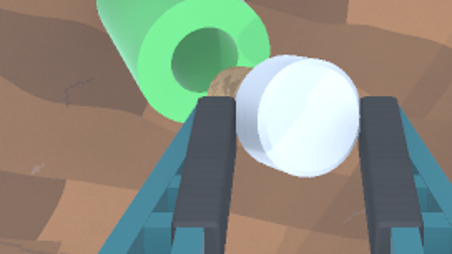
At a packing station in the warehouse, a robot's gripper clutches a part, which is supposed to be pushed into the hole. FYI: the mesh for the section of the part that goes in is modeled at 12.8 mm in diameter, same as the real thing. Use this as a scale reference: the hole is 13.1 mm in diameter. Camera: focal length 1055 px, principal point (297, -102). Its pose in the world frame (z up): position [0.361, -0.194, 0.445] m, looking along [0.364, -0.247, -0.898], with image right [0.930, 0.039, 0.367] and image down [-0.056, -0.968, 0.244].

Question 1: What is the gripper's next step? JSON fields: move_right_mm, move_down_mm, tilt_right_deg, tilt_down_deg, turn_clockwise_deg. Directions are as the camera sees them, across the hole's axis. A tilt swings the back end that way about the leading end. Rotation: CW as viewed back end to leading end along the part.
{"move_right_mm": -2.4, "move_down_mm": -3.1, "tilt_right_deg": -5, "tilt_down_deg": 18, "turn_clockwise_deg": 0}

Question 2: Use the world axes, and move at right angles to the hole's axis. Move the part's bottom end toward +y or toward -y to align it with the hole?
+y

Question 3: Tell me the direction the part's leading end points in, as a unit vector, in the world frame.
[-0.08, -0.31, -0.95]

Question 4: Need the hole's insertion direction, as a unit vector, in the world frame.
[0.00, 0.00, -1.00]

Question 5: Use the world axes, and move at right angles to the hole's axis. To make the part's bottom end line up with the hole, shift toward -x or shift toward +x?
-x

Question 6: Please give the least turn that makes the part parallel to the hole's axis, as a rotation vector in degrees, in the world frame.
[18, -5, 0]

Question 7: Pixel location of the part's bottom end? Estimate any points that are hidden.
(236, 98)

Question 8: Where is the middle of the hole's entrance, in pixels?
(205, 60)

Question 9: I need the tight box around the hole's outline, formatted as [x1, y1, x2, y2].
[171, 27, 238, 92]

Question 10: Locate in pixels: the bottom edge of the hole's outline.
(205, 92)

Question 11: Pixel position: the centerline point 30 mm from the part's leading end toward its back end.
(311, 117)

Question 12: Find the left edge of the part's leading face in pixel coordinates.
(206, 103)

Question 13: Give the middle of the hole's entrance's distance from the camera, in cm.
20.0 cm

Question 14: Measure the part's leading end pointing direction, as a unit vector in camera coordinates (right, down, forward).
[-0.44, 0.07, 0.90]

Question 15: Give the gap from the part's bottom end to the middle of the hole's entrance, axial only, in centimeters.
1.12 cm

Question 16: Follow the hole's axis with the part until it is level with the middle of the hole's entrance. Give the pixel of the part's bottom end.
(217, 73)

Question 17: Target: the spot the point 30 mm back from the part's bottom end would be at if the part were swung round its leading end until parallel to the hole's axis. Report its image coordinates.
(297, 179)
